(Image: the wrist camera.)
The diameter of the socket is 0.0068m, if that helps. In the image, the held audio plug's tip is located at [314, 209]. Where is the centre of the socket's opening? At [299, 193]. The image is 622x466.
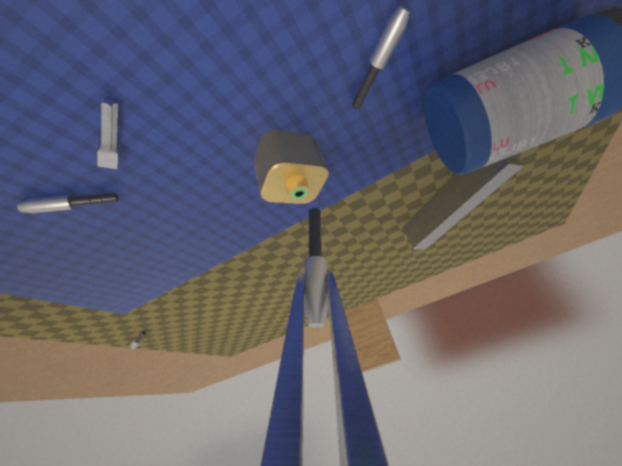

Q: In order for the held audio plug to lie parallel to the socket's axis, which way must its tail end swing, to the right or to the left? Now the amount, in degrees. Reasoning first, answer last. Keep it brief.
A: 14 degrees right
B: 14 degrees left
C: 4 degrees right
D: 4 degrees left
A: Tip at [314, 209]
50 mm back along its center line: [316, 301]
If it were straight, that would be at [342, 297]
The difference has a component of 26.9 px to the left
At about 2.23 px/mm, that's 26.9 / 2.23 = 12.1 mm
Its tail end leans asin(12.1 / 50) = 14° that way, so its tip points to the right
So: A
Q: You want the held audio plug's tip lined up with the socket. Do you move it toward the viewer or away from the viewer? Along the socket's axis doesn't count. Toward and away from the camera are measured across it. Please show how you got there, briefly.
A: Tip at [314, 209], socket at [299, 193]
Gap along the axis ≈ 40.1 mm
Pushed straight in, it lands at [297, 157]
Its miss has a component of 35.0 px toward the viewer
Scale that way ≈ 1.04 px/mm
Offset = 35.0 / 1.04 = 33.7 mm
So: Away
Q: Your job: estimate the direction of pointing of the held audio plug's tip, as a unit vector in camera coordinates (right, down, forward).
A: [0.00, -0.86, 0.51]
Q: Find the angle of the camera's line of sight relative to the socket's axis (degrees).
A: 51
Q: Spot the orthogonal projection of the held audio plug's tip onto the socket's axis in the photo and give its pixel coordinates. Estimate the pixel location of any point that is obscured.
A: [314, 242]
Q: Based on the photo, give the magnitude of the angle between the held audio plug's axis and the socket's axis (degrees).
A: 14
